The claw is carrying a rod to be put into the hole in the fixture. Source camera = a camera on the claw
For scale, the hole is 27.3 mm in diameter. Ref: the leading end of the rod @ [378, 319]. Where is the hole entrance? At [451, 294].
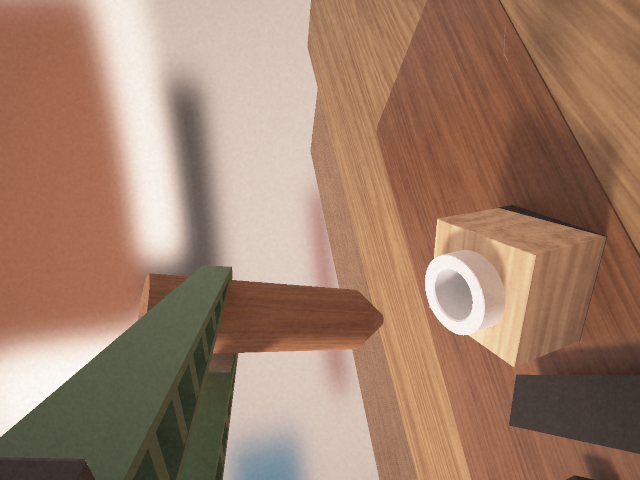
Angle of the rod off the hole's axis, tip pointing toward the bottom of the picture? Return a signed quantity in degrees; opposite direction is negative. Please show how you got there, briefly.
Tip at [378, 319]
50 mm back along its center line: [285, 317]
If it were straight, that would be at [279, 347]
The difference has a component of 27.2 px toward the top of the picture
At about 2.43 px/mm, that's 27.2 / 2.43 = 11.2 mm
Its tail end leans asin(11.2 / 50) = 13° that way, so its tip points toward the bottom of the picture
=> 13

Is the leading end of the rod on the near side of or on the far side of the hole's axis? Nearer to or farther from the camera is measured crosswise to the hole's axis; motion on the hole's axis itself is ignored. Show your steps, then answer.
Tip at [378, 319], hole at [451, 294]
Gap along the axis ≈ 43.6 mm
Pushed straight in, it lands at [448, 299]
Its miss has a component of 4.3 px to the far side
Scale that way ≈ 1.24 px/mm
Offset = 4.3 / 1.24 = 3.5 mm
=> Far side

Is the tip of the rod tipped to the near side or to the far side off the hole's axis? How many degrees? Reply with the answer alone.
Far side, 14°

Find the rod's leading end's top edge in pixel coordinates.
[377, 312]

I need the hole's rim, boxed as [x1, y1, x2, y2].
[433, 269, 471, 320]

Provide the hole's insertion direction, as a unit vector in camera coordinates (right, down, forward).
[0.91, -0.15, 0.38]

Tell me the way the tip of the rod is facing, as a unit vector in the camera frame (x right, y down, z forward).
[0.85, 0.14, 0.51]
